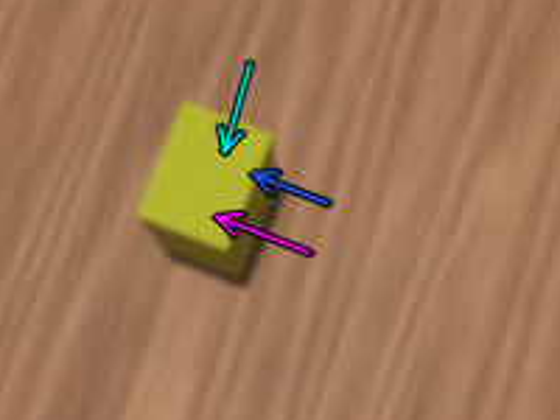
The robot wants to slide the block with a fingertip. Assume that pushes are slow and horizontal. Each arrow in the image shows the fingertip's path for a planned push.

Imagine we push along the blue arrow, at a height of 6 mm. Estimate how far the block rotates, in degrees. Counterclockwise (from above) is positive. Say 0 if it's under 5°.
44
